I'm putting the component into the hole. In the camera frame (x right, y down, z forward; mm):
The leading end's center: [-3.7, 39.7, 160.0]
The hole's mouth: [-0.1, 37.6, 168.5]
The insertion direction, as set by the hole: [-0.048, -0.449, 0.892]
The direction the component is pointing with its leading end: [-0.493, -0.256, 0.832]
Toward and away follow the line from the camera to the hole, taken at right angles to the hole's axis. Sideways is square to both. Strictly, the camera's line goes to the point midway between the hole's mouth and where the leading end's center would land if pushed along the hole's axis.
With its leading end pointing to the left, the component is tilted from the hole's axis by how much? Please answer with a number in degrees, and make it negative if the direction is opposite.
27
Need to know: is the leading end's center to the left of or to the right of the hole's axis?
Left
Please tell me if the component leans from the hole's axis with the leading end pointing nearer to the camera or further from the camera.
Further
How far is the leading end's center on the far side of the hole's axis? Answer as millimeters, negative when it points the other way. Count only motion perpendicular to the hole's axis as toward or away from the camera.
-2.1
